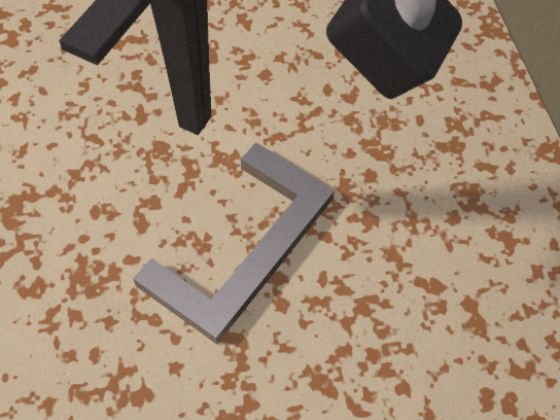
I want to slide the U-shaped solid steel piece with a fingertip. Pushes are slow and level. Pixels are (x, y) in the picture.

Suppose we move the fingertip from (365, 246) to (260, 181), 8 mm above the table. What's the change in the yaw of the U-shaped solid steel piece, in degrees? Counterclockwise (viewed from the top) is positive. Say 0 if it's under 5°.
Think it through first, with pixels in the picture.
In the picture, it goes mostly left.
The center of mass is at (249, 245).
The push's line passes above the center of mass.
Pushing left, above the center of mass, turns it counterclockwise.
Answer: 31
